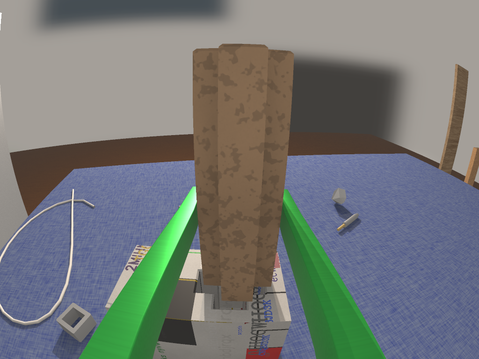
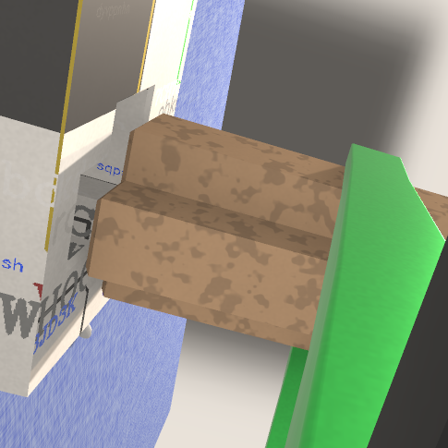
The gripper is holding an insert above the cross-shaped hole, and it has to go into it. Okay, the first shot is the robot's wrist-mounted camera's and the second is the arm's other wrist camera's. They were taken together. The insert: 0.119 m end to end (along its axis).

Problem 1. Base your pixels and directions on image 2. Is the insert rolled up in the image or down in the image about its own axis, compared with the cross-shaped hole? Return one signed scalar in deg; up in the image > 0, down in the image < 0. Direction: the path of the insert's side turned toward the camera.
1
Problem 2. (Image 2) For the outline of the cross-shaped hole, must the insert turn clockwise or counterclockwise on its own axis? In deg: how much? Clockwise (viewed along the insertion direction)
counterclockwise, 1 deg
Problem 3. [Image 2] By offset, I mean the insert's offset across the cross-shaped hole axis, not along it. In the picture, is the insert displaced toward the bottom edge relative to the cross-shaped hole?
Yes
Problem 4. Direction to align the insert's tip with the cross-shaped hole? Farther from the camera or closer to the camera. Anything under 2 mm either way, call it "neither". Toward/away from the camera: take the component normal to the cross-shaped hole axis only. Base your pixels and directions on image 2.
closer
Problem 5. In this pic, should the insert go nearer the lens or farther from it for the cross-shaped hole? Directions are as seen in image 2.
Nearer
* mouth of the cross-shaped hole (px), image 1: (230, 282)
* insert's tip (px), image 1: (237, 277)
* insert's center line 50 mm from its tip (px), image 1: (239, 204)
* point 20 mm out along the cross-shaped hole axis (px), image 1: (230, 257)
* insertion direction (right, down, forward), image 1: [-0.03, 0.92, 0.39]
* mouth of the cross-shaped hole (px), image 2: (120, 186)
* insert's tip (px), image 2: (128, 202)
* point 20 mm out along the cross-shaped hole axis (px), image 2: (214, 213)
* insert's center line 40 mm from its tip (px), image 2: (307, 251)
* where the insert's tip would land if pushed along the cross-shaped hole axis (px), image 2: (122, 200)
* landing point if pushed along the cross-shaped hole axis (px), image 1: (237, 279)
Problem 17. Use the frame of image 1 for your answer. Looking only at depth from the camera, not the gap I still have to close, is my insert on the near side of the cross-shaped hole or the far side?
It's on the far side.
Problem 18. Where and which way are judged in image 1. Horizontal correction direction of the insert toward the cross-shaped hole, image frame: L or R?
L
